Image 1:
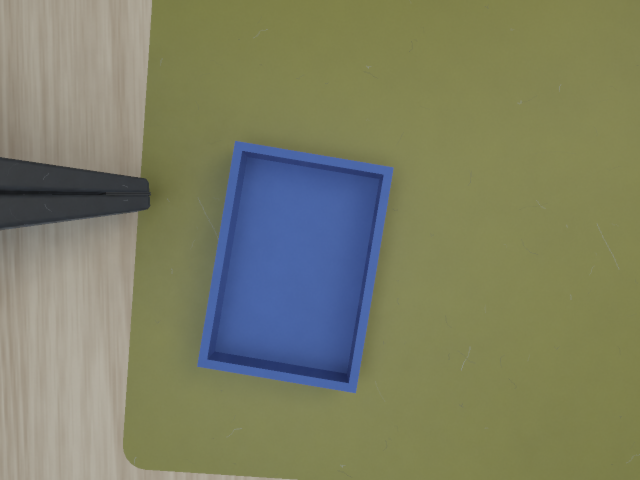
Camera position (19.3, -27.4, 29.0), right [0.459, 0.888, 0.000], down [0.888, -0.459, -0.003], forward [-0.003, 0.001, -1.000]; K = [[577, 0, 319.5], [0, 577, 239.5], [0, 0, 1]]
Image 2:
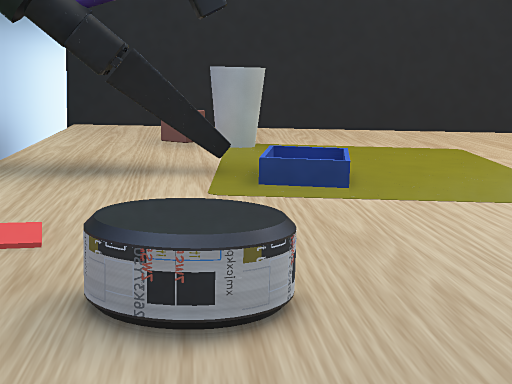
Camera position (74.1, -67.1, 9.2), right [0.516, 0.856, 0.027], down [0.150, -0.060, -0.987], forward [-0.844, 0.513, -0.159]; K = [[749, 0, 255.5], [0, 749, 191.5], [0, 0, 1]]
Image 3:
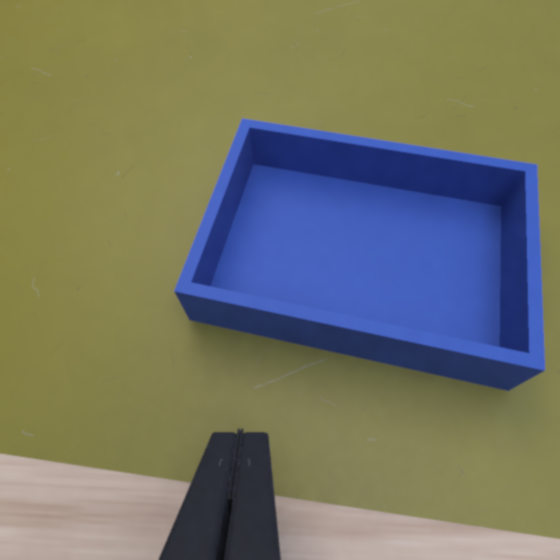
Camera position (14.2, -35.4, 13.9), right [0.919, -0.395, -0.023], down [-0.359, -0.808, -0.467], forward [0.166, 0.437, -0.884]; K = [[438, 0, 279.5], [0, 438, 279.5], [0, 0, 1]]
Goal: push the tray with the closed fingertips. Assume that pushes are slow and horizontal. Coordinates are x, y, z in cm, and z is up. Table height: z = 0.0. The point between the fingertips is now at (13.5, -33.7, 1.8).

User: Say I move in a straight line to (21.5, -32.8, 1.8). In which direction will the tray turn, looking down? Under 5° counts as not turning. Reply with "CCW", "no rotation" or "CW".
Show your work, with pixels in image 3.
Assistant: The push goes from (242, 453) to (479, 311).
In image 3, it goes mostly right.
The center of mass is at (361, 248). Projected to the push's height, it's at (366, 230).
The push's line passes below the center of mass.
Pushing right, below the center of mass, turns it counterclockwise.
Answer: CCW

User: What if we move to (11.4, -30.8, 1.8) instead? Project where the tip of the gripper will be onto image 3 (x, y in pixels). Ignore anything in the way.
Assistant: (134, 383)

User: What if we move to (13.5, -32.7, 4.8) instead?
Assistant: (211, 391)
